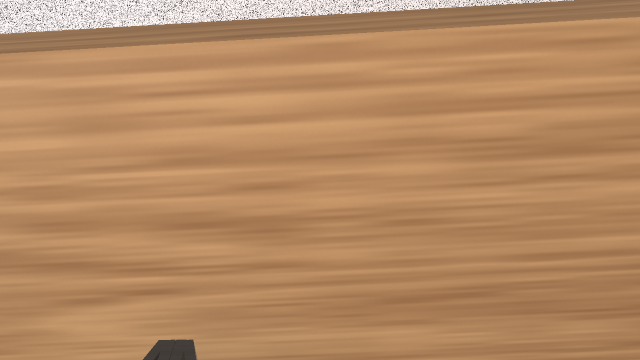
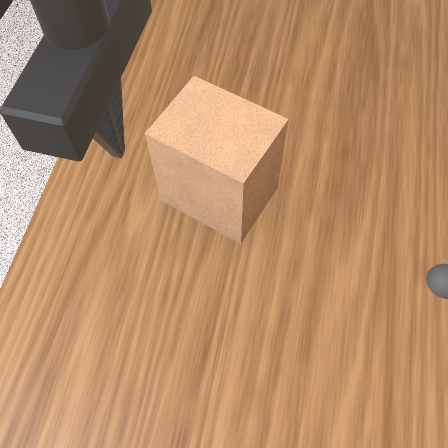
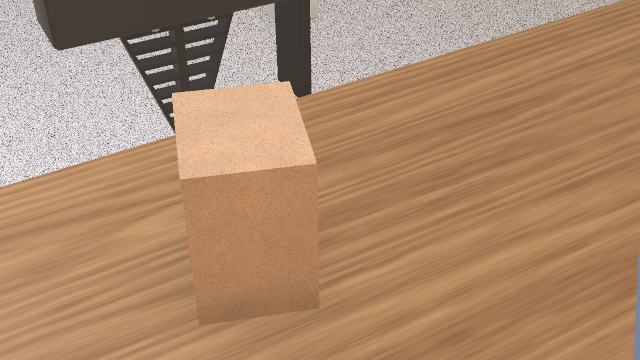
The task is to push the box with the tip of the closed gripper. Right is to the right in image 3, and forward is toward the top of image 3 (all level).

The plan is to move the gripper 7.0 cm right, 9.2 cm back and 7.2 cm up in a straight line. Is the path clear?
No
